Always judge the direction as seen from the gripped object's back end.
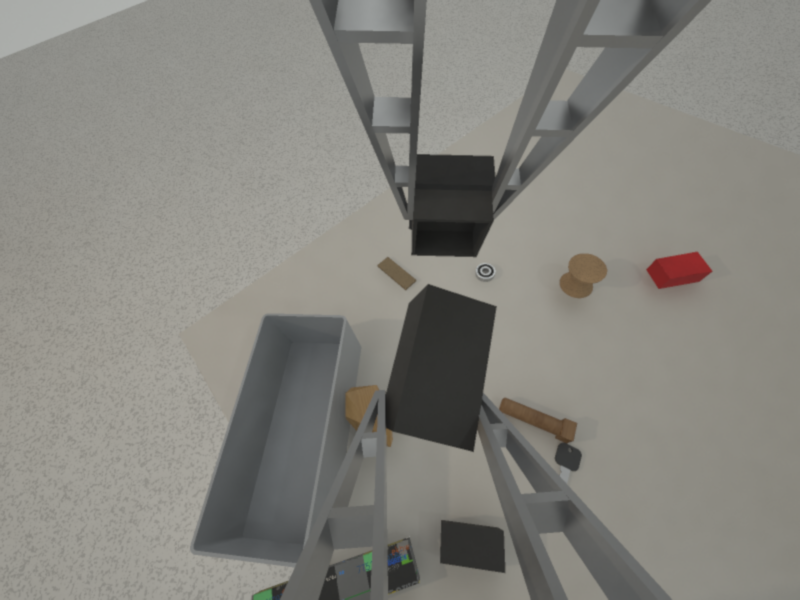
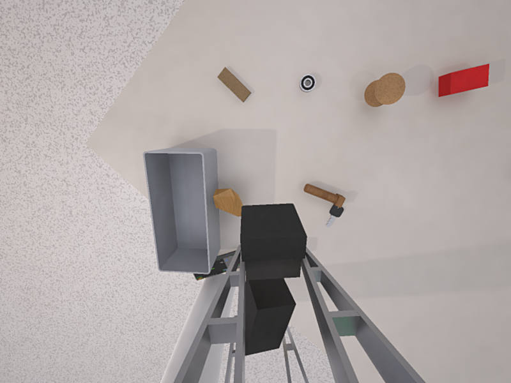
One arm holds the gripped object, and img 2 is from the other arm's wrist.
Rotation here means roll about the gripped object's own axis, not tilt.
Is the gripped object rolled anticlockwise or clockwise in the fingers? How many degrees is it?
clockwise, 14°
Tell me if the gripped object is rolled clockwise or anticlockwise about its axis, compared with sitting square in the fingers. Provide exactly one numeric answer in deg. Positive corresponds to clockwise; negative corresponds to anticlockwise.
14
